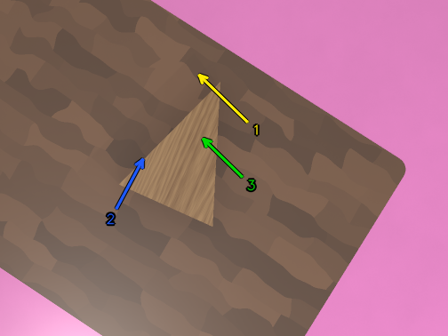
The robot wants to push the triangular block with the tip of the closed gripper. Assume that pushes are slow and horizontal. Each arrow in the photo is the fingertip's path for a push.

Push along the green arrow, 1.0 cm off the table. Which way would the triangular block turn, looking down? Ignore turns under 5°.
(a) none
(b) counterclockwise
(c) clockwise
b
